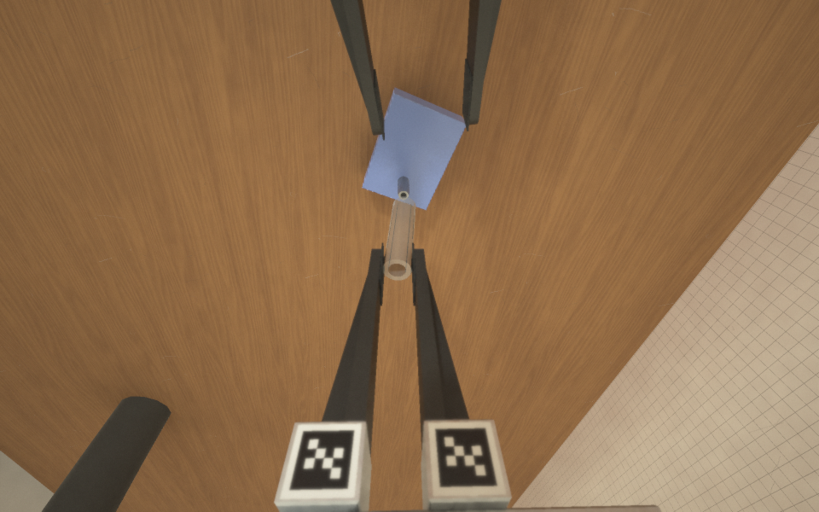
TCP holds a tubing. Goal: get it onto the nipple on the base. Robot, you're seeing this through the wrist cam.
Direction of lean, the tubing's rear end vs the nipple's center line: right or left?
Left

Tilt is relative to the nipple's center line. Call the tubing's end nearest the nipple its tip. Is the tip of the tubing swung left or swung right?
It's swung right.

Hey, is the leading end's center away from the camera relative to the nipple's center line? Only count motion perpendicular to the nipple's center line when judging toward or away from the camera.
No

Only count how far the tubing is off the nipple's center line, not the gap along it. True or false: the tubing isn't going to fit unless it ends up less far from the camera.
False

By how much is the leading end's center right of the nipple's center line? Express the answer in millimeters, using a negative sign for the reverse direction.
0.4

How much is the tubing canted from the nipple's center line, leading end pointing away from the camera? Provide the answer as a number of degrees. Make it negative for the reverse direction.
-5.6

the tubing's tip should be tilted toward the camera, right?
no

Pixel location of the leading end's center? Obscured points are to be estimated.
[404, 206]

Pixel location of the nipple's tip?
[403, 195]

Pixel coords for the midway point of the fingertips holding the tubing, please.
[398, 256]

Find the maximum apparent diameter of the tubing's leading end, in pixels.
23 px

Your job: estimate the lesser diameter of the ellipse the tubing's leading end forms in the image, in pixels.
19 px

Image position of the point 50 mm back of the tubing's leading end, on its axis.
[397, 266]

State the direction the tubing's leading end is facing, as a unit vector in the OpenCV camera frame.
[0.05, -0.66, 0.75]

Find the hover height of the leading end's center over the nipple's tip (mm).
17.3 mm

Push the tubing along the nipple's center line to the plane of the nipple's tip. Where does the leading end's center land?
[404, 193]

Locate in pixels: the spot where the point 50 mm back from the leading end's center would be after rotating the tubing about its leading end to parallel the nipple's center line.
[405, 257]
